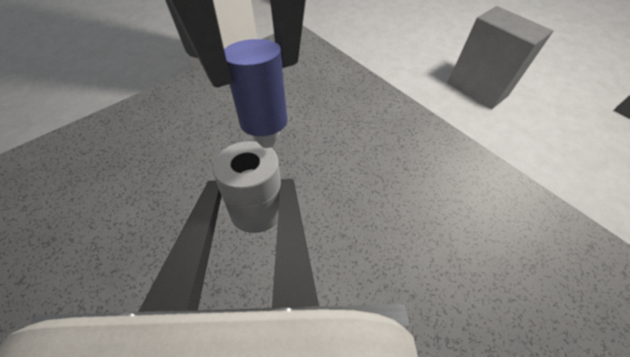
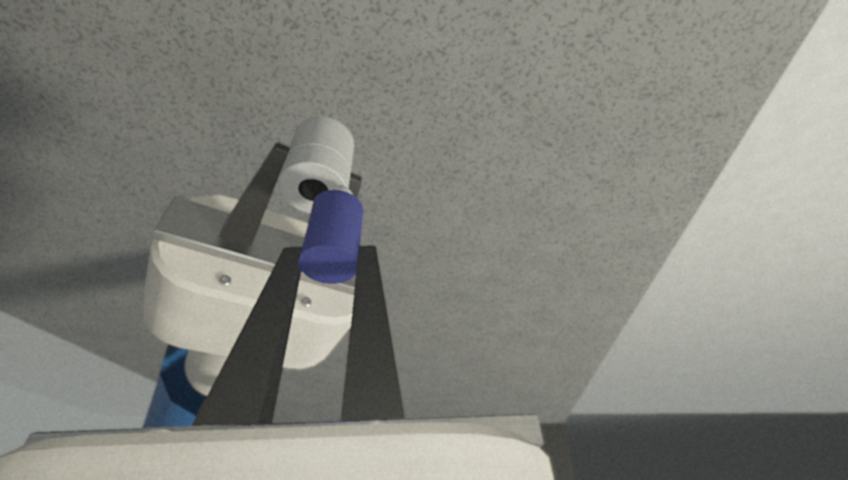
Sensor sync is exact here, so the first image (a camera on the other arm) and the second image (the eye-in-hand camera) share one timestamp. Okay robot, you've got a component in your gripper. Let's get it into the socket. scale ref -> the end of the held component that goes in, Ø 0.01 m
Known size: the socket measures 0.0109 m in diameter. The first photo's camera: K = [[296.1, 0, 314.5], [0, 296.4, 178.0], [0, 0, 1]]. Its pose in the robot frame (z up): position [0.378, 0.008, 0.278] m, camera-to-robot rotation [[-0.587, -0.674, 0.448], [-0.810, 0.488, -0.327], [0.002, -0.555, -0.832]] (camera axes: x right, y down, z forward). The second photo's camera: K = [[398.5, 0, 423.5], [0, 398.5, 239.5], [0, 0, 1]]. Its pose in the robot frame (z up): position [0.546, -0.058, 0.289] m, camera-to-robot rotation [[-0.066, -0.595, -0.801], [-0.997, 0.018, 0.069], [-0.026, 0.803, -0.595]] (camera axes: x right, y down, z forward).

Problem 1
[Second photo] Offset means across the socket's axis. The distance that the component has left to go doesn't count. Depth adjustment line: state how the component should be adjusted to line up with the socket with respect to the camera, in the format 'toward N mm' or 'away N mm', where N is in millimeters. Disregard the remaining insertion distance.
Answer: away 5.0 mm
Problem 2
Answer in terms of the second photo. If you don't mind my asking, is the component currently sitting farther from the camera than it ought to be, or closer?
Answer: closer
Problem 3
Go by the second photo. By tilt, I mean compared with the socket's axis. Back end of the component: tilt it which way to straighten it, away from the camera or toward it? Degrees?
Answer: Away from the camera, 2°
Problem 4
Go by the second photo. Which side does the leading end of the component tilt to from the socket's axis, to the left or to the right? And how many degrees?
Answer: 1 degree right
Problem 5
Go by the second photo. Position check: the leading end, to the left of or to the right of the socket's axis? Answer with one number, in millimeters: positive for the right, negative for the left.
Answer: 9.3
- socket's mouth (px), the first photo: [245, 162]
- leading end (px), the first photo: [267, 143]
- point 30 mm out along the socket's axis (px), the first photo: [226, 89]
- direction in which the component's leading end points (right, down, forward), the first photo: [0.02, 0.68, 0.73]
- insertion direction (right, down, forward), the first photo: [0.00, 0.66, 0.76]
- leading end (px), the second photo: [341, 191]
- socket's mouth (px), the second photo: [313, 190]
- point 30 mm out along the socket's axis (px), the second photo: [299, 254]
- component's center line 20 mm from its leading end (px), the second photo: [334, 230]
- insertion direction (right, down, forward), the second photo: [-0.04, -0.73, 0.68]
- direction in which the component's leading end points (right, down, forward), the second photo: [-0.04, -0.71, 0.71]
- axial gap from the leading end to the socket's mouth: 3.0 mm
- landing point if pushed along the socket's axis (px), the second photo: [342, 185]
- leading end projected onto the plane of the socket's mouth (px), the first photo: [268, 149]
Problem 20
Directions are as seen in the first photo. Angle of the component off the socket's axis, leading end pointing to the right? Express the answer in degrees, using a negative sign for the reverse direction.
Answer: 1
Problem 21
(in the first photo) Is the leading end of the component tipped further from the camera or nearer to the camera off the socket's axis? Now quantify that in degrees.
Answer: 2 degrees nearer
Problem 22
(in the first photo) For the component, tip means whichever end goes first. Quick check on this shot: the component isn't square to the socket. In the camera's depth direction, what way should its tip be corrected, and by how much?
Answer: Away from the camera, 2°
